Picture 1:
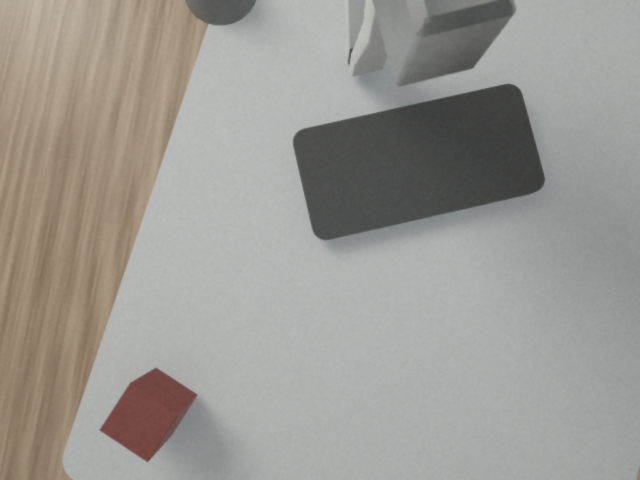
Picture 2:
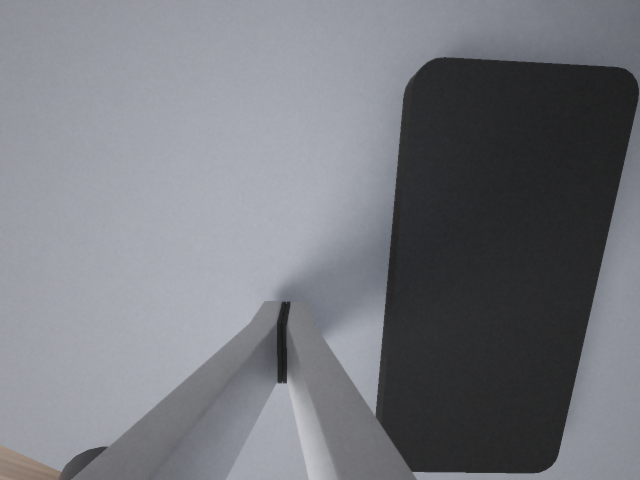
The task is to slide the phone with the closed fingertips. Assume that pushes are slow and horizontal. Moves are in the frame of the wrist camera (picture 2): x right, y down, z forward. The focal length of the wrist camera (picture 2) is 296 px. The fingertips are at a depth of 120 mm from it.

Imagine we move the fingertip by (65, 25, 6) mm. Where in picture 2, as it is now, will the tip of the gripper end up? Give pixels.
(439, 382)

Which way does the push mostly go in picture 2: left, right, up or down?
right

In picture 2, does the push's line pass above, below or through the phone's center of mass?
Below it

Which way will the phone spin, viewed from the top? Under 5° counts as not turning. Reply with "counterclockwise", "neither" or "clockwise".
counterclockwise
